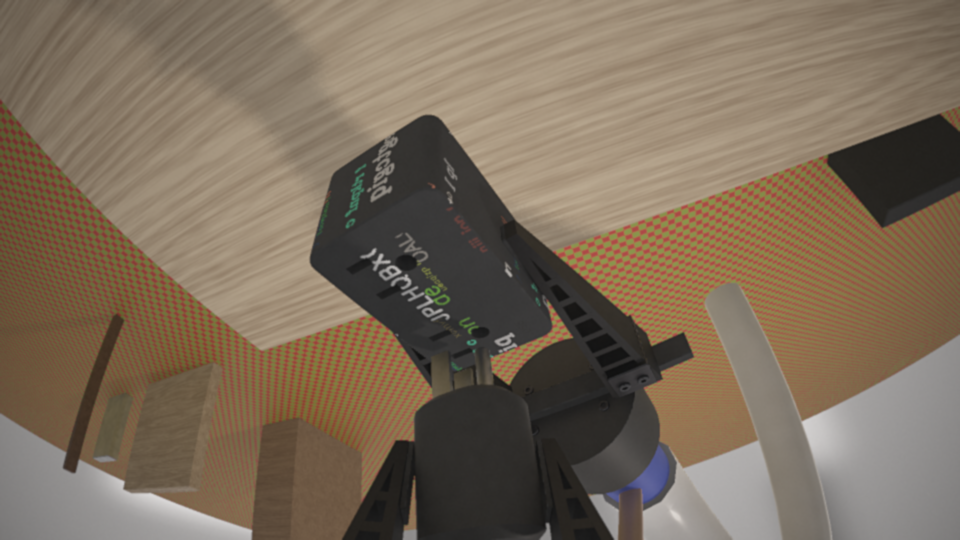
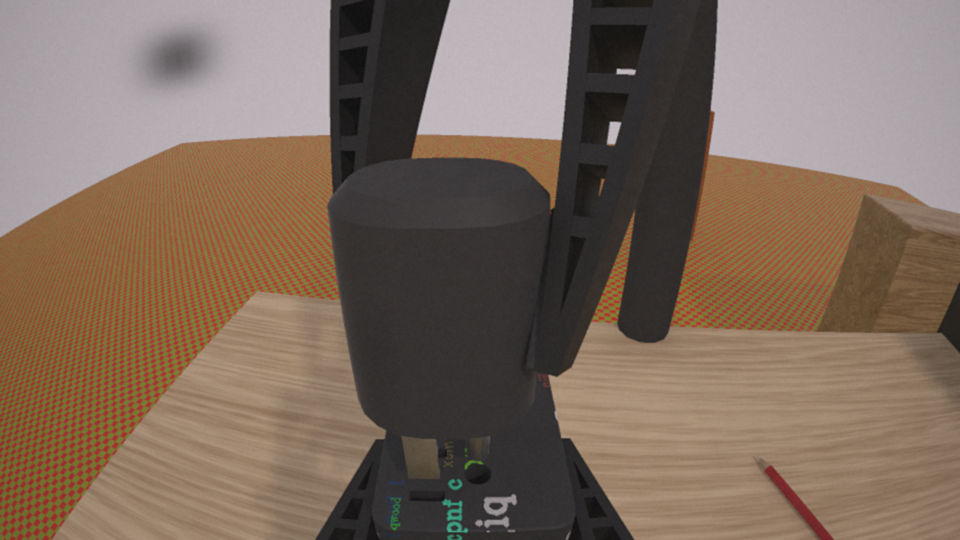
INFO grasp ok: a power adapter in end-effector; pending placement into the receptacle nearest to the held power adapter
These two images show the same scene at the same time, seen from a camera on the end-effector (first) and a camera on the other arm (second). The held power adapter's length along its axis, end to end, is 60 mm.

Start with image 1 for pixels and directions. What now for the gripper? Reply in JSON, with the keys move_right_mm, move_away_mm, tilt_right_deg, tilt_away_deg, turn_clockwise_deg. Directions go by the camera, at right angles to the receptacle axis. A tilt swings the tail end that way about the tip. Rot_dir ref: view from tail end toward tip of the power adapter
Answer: {"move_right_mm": 0.1, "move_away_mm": 0.0, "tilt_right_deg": 0, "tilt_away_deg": 0, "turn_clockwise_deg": 0}
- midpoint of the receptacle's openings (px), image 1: (464, 339)
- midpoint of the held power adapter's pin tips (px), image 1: (465, 357)
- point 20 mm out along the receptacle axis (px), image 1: (469, 393)
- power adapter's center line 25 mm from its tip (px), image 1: (471, 429)
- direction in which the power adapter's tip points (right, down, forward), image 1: [-0.09, -0.70, 0.71]
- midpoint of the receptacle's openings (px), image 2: (451, 473)
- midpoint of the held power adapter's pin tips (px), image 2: (450, 454)
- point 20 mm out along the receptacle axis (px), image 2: (448, 411)
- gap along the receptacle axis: 6.9 mm
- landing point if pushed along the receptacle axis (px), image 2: (451, 473)
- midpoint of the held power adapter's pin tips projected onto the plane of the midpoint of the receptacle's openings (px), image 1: (464, 339)
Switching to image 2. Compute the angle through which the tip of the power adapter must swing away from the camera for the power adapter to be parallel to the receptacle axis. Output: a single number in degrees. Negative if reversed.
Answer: 0
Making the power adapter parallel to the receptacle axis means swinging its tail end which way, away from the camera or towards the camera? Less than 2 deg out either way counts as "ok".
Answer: ok
